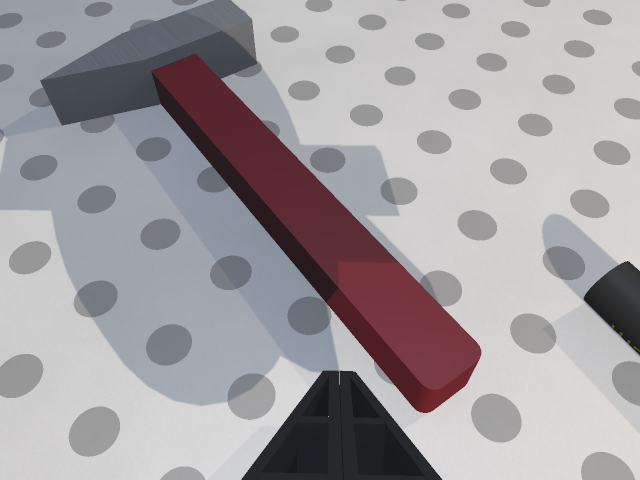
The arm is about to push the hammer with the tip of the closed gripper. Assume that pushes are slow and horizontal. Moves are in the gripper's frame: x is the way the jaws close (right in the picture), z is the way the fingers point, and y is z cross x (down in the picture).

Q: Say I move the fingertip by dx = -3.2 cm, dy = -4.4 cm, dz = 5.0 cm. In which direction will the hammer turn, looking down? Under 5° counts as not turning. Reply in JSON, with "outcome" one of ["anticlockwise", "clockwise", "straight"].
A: {"outcome": "straight"}

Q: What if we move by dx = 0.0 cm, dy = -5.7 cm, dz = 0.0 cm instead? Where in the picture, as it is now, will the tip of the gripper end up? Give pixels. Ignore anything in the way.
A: (343, 152)
